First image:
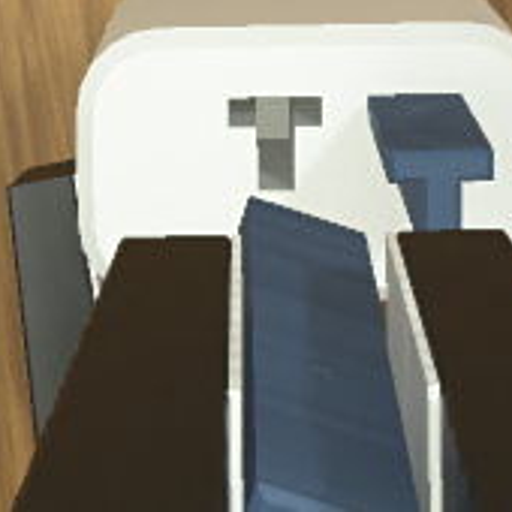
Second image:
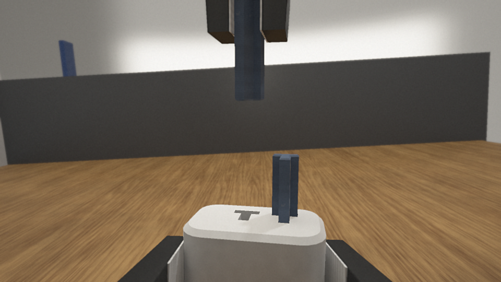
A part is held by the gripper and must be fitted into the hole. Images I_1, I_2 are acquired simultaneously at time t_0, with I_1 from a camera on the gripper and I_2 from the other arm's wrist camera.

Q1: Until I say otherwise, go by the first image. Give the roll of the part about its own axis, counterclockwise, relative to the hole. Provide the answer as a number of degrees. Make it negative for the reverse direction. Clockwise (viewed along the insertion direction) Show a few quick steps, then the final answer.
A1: Across its tip, its midline runs from (236, 251) to (338, 285)
Matched to the hole, that would run from (233, 270) to (341, 267)
So it's rolled about 20° clockwise
Answer: -20
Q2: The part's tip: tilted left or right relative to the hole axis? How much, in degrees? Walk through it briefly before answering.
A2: Tip at (287, 268)
30 mm back along its center line: (302, 457)
If it were straight, that would be at (300, 430)
The difference has a component of 2.5 px right
At about 16.65 px/mm, that's 2.5 / 16.65 = 0.2 mm
Its rear end leans asin(0.2 / 30) = 0° that way
Answer: 0°
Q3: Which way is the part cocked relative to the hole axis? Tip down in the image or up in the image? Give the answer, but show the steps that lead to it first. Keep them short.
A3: Tip at (287, 268)
30 mm back along its center line: (302, 457)
If it were straight, that would be at (300, 430)
The difference has a component of 27.6 px down in the image
At about 16.75 px/mm, that's 27.6 / 16.75 = 1.6 mm
Its rear end leans asin(1.6 / 30) = 3° that way, so its tip points up in the image
Answer: Up
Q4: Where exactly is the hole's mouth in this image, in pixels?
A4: (275, 144)
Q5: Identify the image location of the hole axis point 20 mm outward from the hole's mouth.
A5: (279, 199)
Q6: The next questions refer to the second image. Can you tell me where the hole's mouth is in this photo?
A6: (245, 215)
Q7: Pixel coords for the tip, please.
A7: (246, 100)
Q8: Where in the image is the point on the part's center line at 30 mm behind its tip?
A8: (246, 11)
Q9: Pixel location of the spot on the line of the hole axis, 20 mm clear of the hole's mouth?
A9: (245, 162)
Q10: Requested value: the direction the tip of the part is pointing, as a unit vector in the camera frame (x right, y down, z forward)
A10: [0.00, 0.98, 0.17]
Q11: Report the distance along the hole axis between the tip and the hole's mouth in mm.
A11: 42.4 mm
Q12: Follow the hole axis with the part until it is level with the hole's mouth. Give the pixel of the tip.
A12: (246, 214)
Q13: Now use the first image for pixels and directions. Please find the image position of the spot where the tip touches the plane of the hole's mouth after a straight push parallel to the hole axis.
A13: (276, 135)
